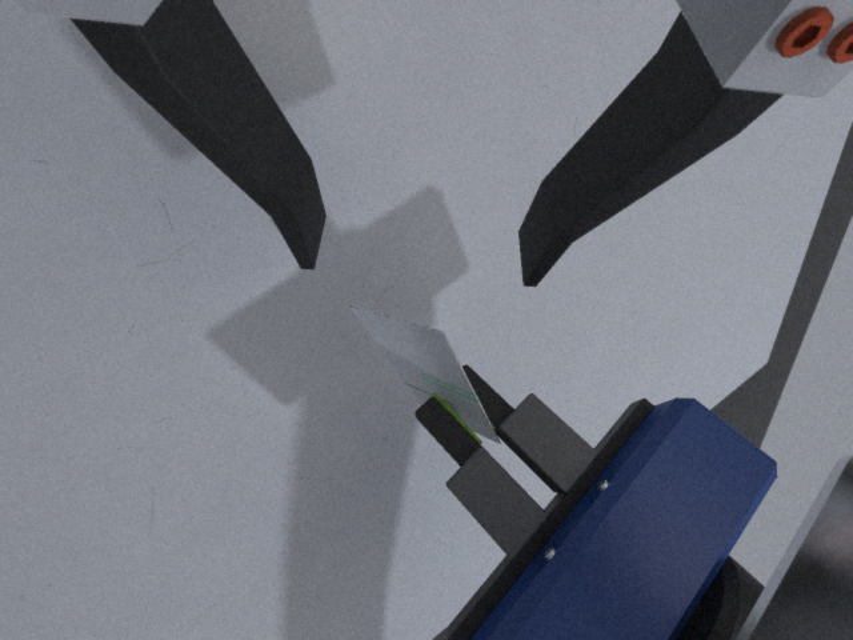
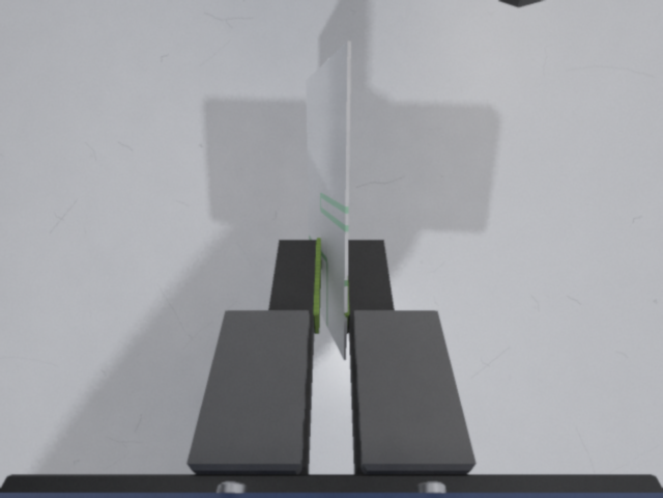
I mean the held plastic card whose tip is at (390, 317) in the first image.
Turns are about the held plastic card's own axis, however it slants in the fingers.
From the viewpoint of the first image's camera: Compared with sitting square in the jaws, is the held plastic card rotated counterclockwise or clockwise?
counterclockwise
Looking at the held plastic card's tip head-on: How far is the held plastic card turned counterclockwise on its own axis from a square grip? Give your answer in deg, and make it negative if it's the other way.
14
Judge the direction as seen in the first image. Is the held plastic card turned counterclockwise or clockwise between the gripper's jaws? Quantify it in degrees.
14° counterclockwise
